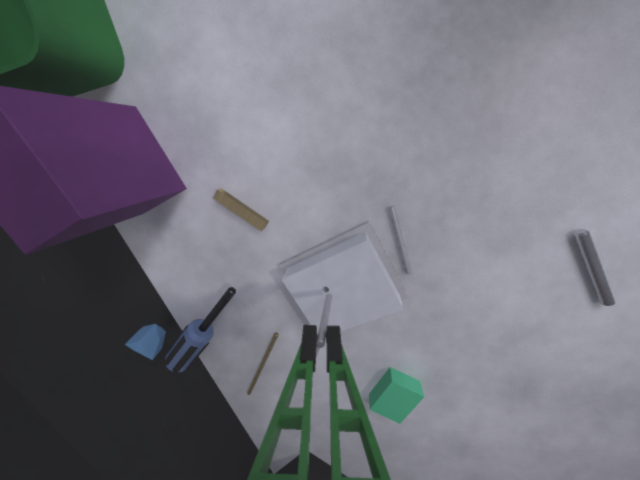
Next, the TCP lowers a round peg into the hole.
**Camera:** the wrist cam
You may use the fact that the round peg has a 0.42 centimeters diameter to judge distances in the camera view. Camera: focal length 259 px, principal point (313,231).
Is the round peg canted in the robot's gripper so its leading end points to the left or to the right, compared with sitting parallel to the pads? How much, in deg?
6 deg right
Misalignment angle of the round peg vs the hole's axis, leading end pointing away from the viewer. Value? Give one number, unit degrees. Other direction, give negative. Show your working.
If it were straight, the round peg would be seen about 34° from end-on
It's seen about 26° from end-on
Its back end leans 34 - 26 = 8° toward the viewer, so its leading end points away from the viewer
=> 8
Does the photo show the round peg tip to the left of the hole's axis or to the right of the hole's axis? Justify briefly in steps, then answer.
Leading end at (329,296), hole at (325,289)
Gap along the axis ≈ 7.9 mm
Pushed straight in, it lands at (330,289)
Its miss has a component of 4.6 px to the right
Scale that way ≈ 1.44 px/mm
Offset = 4.6 / 1.44 = 3.2 mm
=> Right
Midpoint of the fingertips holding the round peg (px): (321,330)
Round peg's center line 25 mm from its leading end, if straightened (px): (324,320)
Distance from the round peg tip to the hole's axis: 3.3 mm
